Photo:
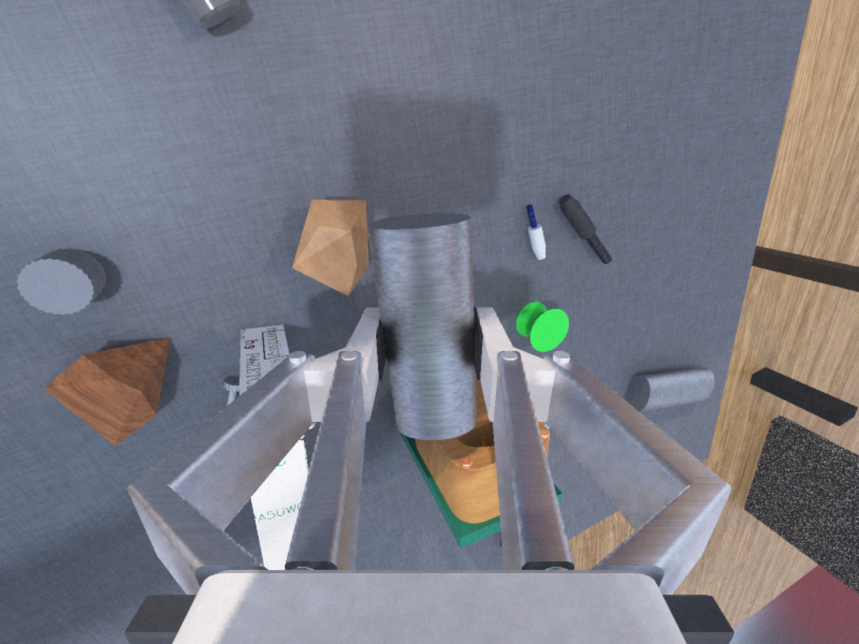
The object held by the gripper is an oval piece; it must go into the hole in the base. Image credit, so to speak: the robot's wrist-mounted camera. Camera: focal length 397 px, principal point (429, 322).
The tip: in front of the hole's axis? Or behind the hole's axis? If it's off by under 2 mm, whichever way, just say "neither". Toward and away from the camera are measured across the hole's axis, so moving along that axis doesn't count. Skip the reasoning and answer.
In front

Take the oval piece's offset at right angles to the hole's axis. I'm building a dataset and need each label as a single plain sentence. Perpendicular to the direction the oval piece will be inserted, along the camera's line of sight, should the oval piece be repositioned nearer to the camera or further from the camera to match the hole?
It should be repositioned further from the camera.

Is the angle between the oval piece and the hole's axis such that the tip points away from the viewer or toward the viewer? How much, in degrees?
Away, 1°

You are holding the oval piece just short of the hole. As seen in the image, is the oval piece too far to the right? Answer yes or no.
No

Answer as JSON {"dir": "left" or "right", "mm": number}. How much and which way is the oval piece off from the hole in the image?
{"dir": "left", "mm": 23.8}

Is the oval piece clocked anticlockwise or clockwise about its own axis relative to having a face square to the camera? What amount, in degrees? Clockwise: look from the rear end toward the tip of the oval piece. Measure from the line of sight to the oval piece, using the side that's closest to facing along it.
Clockwise, 2°

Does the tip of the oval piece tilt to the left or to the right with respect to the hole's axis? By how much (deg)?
Right, 1°

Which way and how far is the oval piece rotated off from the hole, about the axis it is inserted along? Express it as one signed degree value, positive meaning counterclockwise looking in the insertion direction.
-23°

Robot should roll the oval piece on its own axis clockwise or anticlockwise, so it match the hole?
anticlockwise
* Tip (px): (436, 421)
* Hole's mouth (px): (489, 428)
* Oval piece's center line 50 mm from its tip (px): (426, 313)
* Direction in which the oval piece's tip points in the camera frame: [0.08, 0.89, 0.45]
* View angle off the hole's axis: 49°

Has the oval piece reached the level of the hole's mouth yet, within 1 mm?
No
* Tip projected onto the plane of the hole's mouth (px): (439, 466)
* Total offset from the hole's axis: 34.6 mm
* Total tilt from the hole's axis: 2°
